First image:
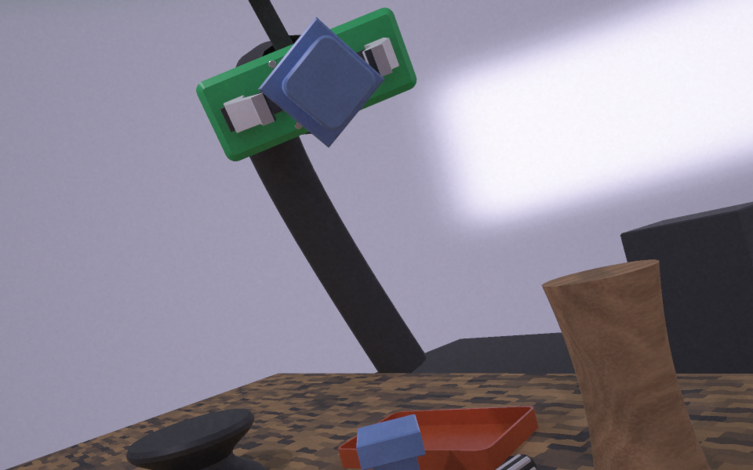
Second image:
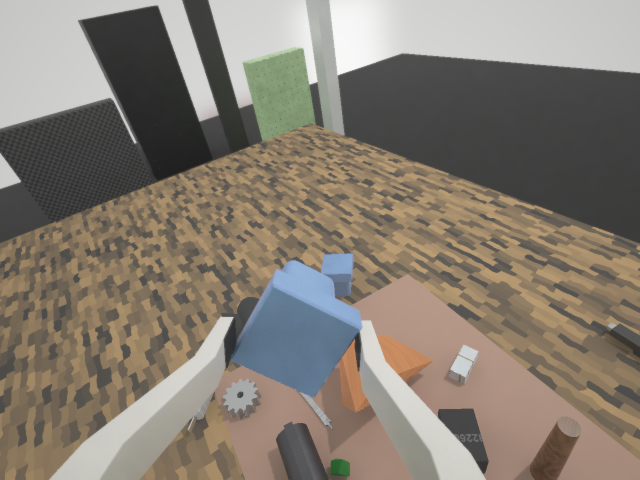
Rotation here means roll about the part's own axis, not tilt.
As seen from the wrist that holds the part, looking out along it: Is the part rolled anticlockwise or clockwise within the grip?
clockwise
